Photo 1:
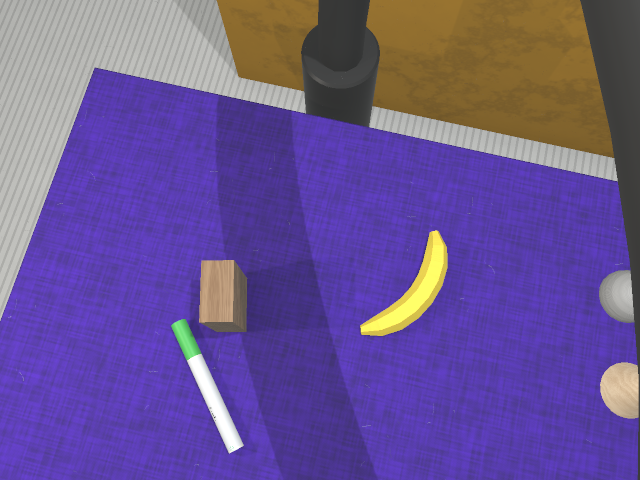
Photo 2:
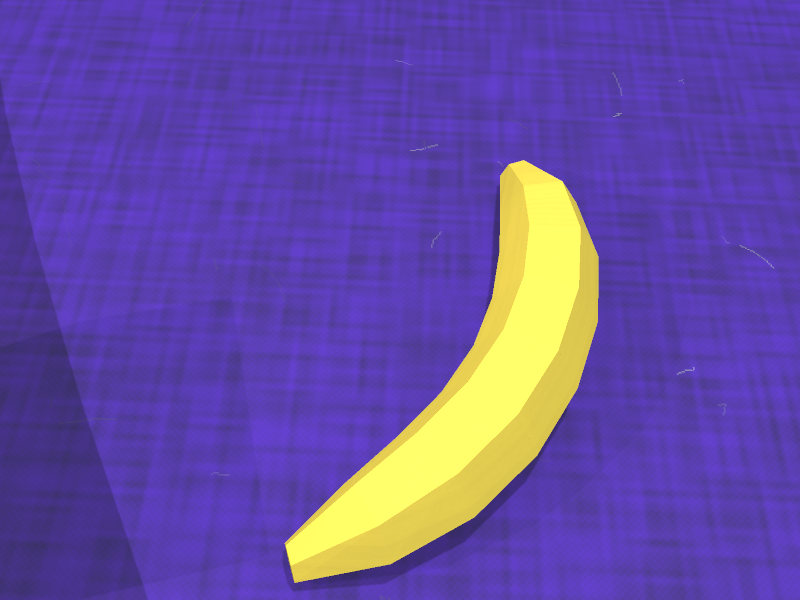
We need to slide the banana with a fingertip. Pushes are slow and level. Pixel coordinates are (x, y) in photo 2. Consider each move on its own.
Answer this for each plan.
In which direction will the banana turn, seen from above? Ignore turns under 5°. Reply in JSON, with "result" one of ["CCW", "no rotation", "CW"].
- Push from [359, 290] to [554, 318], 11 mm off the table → {"result": "CW"}
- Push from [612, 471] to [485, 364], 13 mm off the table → {"result": "CW"}
